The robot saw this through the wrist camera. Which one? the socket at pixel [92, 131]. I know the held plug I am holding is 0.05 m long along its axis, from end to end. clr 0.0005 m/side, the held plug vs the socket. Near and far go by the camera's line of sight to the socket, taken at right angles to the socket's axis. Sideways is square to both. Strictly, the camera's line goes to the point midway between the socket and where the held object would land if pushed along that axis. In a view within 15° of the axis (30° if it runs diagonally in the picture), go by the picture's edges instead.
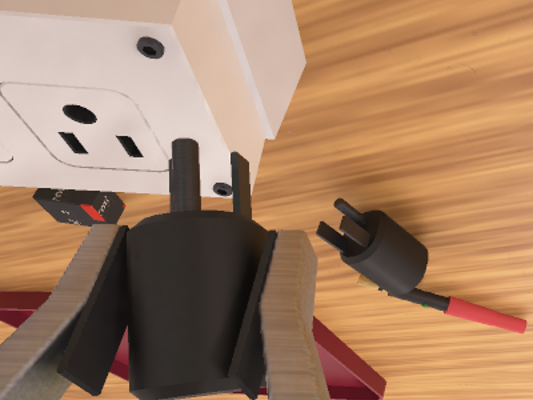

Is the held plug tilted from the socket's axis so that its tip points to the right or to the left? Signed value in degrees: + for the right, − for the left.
-17
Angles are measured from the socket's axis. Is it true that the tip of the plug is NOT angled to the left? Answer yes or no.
no
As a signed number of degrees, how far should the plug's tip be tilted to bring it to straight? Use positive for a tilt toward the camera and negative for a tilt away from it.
-11°
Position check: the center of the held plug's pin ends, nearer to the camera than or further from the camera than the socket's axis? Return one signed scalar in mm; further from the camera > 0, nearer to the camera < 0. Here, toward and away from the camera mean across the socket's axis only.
-28.4
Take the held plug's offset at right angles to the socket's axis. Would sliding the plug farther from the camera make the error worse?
No
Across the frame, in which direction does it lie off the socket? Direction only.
right
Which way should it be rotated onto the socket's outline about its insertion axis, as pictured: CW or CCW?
CW
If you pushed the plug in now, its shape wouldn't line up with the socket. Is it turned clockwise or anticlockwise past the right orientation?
It's turned anticlockwise past it.
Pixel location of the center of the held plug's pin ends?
(198, 151)
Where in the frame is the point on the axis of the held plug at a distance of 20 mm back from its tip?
(202, 244)
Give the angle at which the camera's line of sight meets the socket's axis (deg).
57
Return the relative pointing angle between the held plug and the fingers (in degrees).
24
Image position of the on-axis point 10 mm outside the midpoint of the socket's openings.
(77, 165)
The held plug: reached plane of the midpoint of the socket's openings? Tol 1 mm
no
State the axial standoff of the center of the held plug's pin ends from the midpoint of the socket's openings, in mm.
14.6
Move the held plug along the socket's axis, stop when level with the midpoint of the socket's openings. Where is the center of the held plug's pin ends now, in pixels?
(214, 98)
